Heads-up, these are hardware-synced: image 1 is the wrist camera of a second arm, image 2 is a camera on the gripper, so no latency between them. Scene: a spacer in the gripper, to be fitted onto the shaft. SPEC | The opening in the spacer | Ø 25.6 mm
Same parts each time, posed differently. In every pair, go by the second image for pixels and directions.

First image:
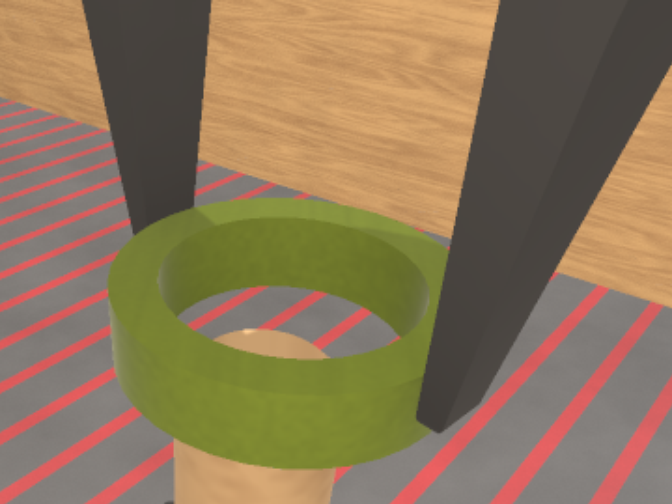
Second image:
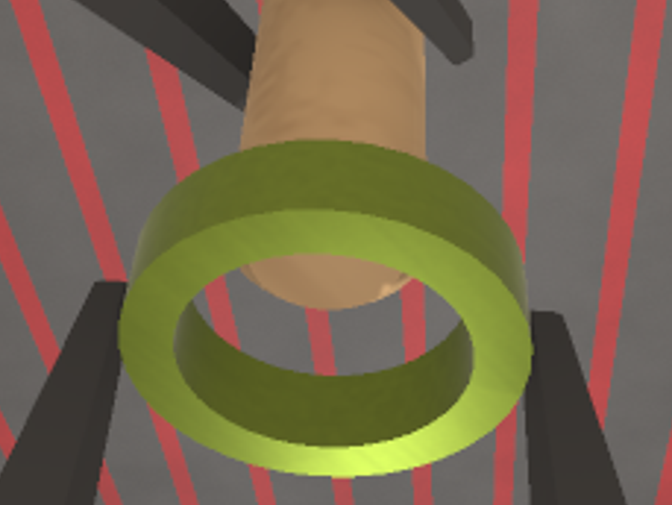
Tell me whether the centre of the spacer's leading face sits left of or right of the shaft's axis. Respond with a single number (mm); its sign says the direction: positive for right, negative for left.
+0.4
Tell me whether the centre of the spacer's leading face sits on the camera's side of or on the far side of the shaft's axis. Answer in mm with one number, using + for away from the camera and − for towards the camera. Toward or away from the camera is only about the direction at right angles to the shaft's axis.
+3.6
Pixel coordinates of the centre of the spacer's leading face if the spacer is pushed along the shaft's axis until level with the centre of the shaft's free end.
[327, 284]
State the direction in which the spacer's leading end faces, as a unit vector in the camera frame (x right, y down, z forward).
[0.08, -0.70, 0.71]

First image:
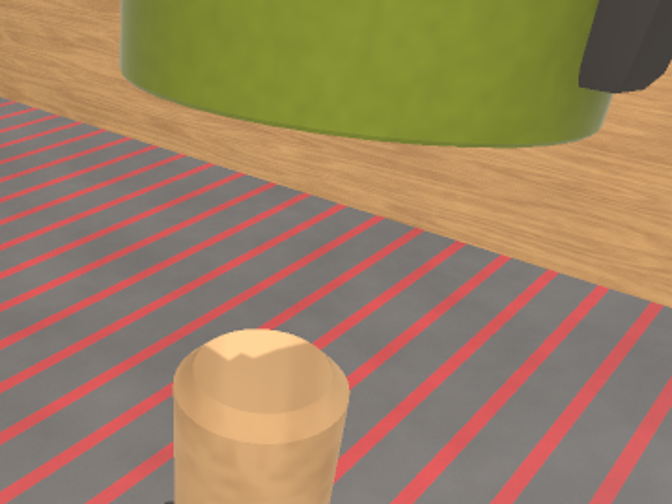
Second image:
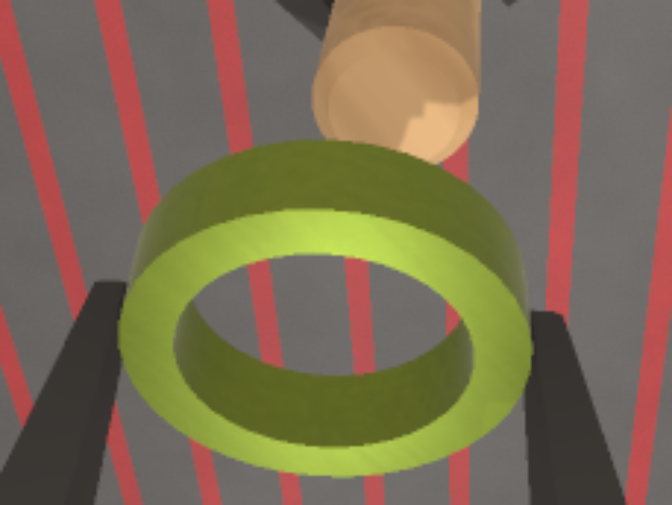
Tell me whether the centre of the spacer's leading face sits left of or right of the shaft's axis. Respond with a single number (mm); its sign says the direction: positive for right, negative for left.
-3.7
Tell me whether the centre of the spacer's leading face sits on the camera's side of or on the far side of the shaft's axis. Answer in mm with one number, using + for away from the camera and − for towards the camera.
+3.4
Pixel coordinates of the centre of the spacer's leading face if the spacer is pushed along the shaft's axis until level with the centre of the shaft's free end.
[354, 133]
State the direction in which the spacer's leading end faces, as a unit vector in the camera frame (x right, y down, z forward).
[0.08, -0.70, 0.71]

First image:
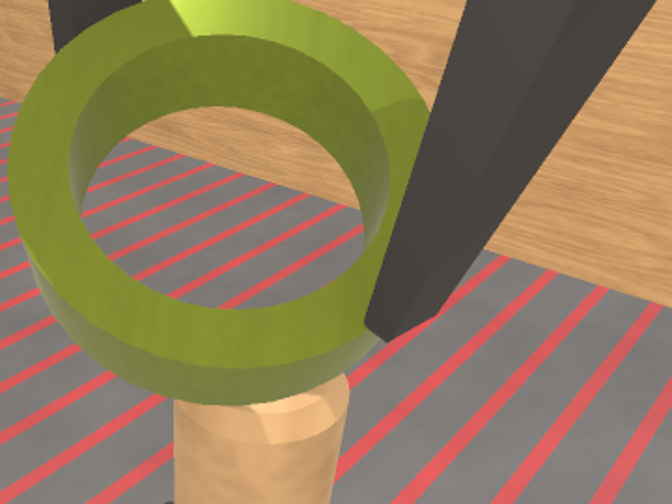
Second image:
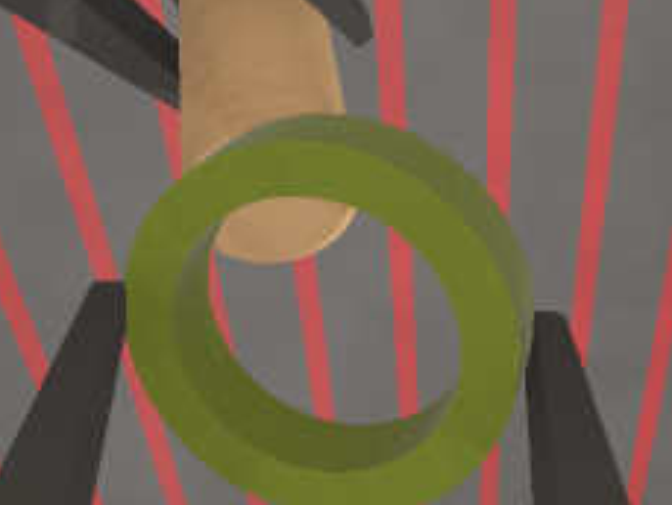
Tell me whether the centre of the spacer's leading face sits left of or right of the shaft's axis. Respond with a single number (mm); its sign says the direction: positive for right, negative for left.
+5.2
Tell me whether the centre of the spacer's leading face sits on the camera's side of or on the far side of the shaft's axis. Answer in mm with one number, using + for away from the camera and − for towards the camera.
-0.6
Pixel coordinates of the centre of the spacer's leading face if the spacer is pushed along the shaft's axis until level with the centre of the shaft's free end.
[323, 200]
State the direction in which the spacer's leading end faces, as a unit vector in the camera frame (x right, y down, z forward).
[0.33, -0.35, 0.88]

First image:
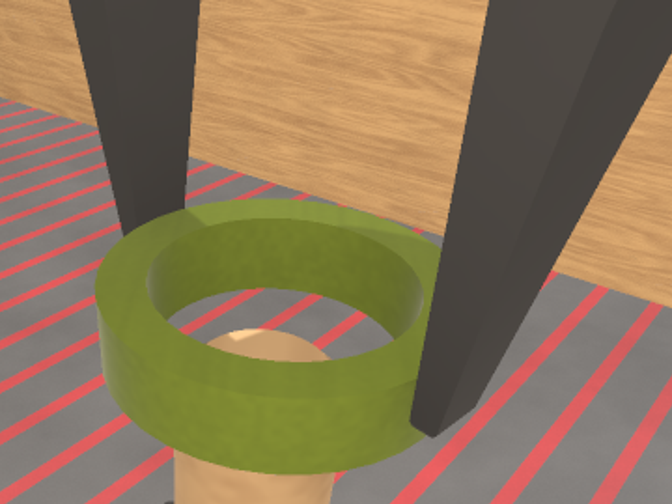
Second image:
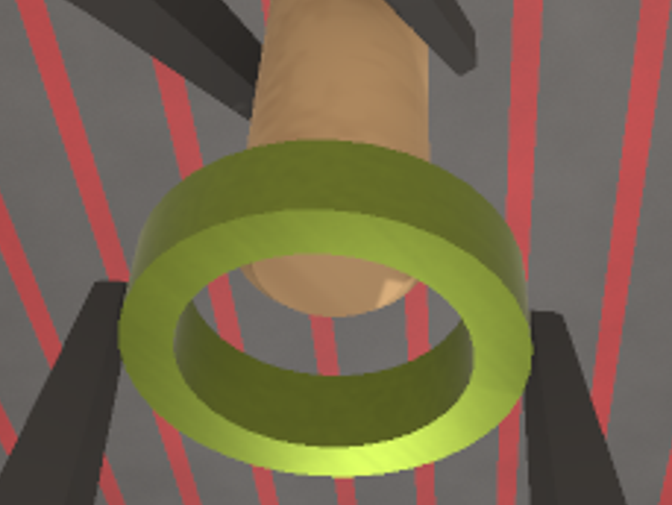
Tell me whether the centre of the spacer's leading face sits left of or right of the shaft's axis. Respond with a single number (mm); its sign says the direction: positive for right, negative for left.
0.0
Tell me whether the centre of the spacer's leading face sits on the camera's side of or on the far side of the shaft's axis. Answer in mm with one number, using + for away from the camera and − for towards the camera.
+1.9
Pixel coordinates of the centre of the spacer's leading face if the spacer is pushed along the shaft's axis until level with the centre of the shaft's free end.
[327, 279]
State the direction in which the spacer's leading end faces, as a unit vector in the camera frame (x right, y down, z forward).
[0.08, -0.70, 0.71]

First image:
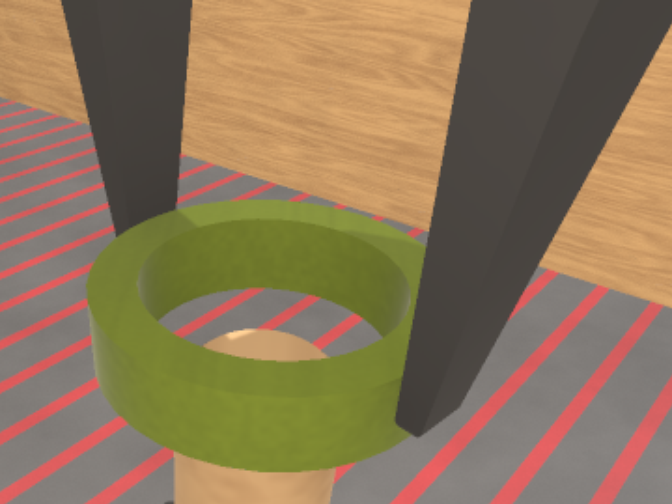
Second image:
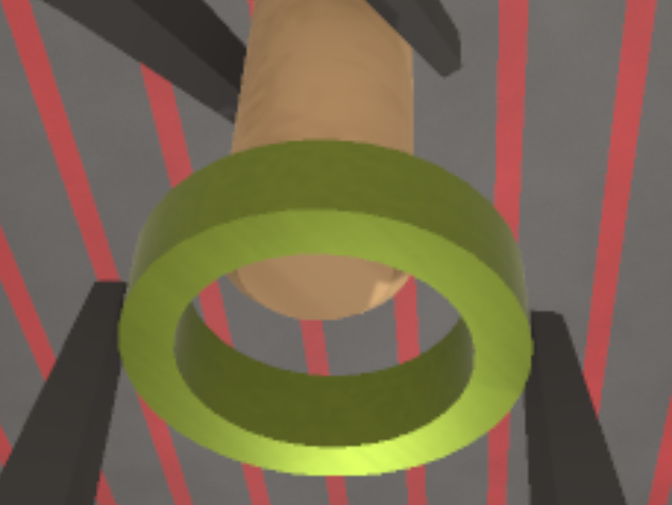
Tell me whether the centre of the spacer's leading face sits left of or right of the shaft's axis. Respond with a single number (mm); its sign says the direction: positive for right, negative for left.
+1.2
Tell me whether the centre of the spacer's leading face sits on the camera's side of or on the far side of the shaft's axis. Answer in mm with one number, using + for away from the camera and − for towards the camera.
+1.9
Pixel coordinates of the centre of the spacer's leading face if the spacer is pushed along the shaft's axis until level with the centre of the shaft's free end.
[326, 284]
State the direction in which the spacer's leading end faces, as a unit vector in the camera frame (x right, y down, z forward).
[0.07, -0.70, 0.71]
